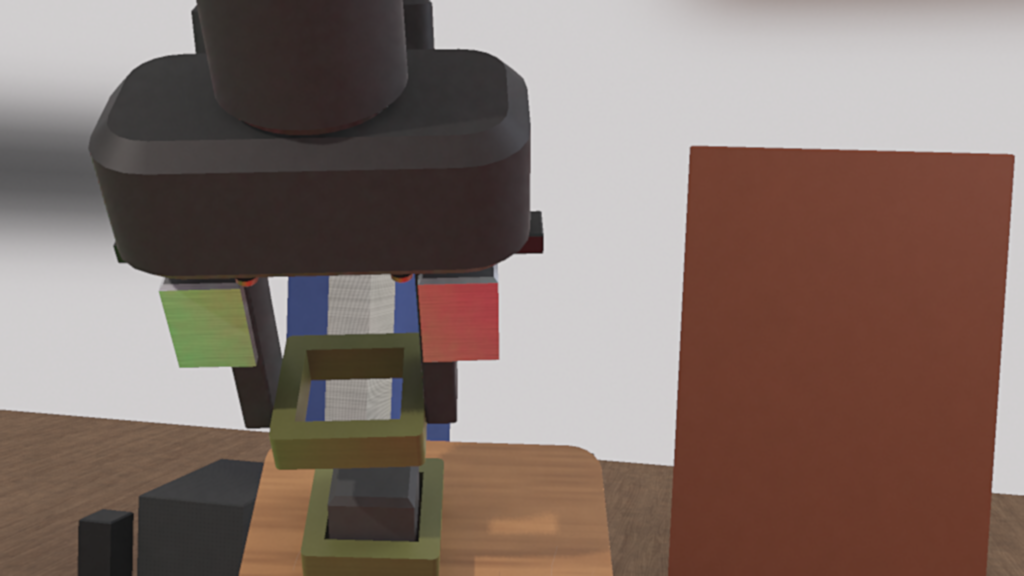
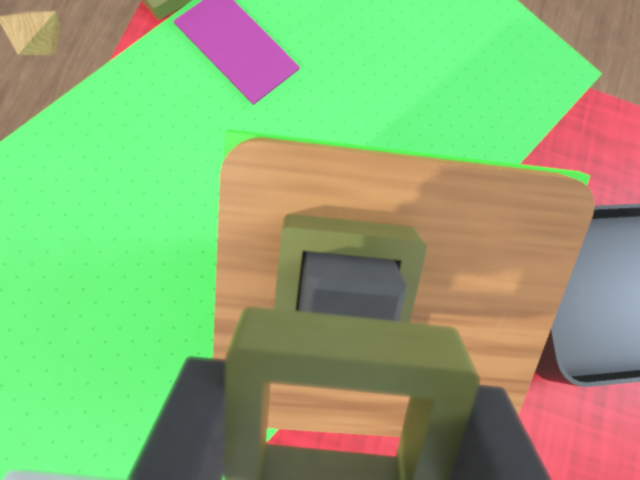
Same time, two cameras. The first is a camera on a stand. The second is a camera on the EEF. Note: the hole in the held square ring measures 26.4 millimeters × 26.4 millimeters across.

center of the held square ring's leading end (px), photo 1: (355,414)
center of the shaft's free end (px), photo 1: (374,469)
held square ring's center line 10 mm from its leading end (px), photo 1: (352,387)
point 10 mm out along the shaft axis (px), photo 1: (374,444)
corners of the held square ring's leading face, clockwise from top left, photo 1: (292,366), (428,363), (425,466), (274,471)
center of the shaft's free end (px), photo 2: (350,329)
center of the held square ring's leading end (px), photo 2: (338,400)
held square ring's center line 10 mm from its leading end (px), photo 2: (339,444)
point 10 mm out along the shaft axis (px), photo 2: (355,354)
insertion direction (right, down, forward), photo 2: [-0.04, -0.36, 0.93]
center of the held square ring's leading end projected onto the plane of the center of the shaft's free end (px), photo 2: (331,332)
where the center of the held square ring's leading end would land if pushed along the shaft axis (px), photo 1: (357,473)
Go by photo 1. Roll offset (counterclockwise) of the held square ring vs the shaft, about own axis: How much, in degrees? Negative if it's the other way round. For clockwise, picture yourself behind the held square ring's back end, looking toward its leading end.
1.3
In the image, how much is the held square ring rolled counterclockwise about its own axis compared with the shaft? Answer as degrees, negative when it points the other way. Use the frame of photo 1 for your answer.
1.3
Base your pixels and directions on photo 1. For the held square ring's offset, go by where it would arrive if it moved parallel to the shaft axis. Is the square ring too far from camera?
No
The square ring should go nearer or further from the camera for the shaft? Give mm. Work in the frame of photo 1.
Further, 1 mm.
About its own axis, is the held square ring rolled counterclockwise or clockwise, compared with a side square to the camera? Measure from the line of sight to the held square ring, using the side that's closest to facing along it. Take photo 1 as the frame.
clockwise
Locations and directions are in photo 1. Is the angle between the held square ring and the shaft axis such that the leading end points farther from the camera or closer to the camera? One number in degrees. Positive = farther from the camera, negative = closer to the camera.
2.0
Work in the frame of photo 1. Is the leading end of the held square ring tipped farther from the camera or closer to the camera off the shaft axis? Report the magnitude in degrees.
2.0 degrees farther
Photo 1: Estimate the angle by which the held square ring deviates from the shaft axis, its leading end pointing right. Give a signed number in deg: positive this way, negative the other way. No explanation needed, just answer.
3.7
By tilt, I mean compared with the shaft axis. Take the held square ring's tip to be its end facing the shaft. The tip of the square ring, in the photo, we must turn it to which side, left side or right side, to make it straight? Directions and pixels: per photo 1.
left
